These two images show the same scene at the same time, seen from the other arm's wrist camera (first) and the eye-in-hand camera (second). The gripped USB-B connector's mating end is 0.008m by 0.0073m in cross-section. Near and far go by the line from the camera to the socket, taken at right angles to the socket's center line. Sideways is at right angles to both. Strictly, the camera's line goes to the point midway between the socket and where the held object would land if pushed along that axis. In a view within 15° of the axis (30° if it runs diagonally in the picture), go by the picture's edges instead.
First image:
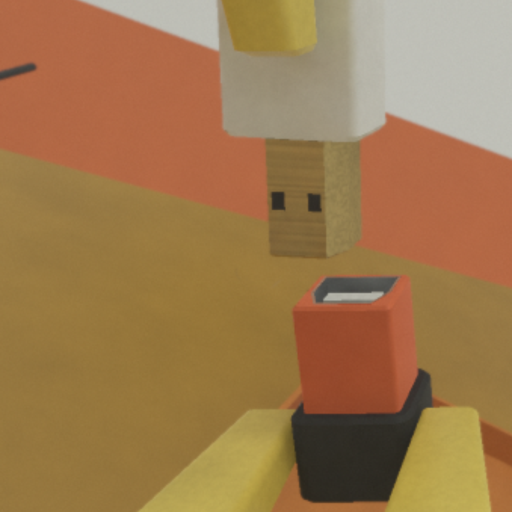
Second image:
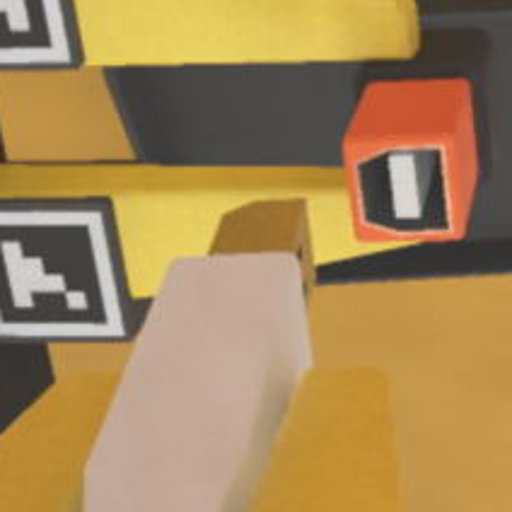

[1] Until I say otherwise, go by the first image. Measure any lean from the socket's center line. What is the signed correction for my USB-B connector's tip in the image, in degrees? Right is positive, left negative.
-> 4°
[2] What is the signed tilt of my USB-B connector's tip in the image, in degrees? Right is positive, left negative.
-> -4°
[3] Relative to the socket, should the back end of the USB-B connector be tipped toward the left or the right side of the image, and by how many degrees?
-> Toward the left side, 4 degrees
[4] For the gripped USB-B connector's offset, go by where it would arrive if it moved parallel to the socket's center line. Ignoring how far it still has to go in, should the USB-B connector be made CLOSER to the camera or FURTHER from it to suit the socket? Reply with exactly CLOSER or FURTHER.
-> FURTHER
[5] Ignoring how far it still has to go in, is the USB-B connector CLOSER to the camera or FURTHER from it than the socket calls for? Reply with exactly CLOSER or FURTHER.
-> CLOSER
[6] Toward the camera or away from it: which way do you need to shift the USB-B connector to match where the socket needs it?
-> Away
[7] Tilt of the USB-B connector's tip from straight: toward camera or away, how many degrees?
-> Toward, 2°
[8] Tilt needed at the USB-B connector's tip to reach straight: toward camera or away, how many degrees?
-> Away, 2°
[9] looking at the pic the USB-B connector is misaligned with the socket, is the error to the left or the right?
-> to the left
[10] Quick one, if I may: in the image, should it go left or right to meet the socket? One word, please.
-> right
